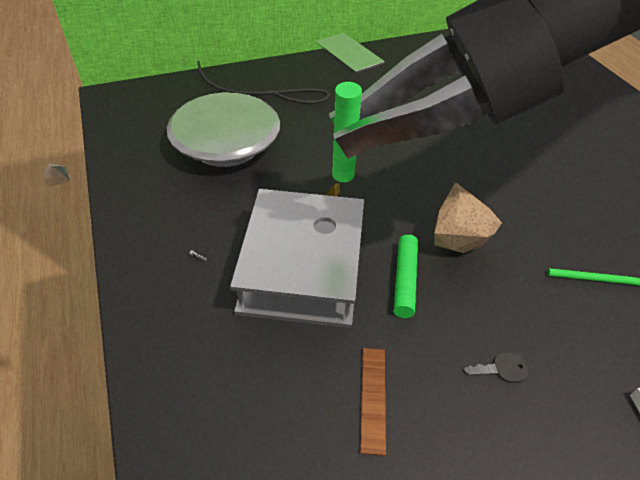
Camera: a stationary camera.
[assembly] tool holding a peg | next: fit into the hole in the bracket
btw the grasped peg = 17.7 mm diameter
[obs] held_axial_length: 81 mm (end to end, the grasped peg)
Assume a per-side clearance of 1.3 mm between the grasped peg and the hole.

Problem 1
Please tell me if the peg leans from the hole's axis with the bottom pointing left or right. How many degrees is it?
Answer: Right, 0.7 degrees

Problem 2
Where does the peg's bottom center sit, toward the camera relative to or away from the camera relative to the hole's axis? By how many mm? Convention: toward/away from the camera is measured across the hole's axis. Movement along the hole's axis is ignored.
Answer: Away, 2.5 mm

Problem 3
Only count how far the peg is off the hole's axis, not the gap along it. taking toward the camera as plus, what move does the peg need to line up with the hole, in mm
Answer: +2.5 mm

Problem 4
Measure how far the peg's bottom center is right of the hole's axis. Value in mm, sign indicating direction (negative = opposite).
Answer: 13.0

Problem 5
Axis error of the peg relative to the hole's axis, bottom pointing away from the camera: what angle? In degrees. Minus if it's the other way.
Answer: 5.0
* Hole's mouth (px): (324, 225)
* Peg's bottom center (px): (343, 174)
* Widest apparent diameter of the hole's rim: 23 px
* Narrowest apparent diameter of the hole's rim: 17 px
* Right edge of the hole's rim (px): (336, 226)
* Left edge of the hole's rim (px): (313, 224)
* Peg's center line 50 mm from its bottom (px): (346, 125)
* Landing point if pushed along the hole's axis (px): (339, 224)
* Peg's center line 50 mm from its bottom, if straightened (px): (347, 122)
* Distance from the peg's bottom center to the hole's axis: 13.3 mm
